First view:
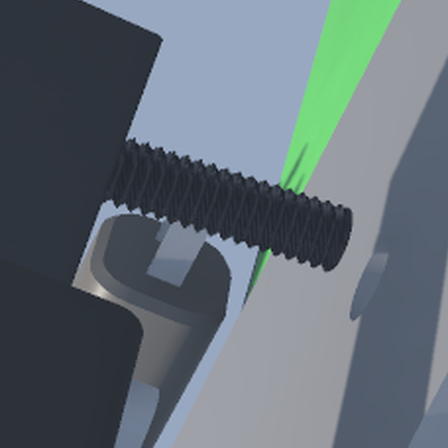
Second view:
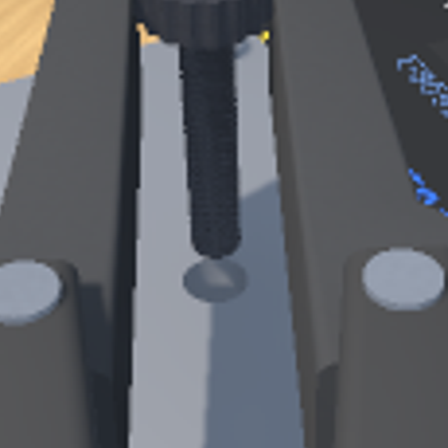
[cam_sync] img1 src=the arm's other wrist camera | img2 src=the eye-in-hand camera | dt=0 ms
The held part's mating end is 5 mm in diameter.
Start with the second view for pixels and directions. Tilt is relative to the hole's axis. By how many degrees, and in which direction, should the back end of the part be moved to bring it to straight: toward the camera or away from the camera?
7°, away from the camera
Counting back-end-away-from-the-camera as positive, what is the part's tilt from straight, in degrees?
-7 degrees
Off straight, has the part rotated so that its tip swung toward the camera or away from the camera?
Away from the camera
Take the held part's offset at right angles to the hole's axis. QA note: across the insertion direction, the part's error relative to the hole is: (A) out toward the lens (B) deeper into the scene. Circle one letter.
B
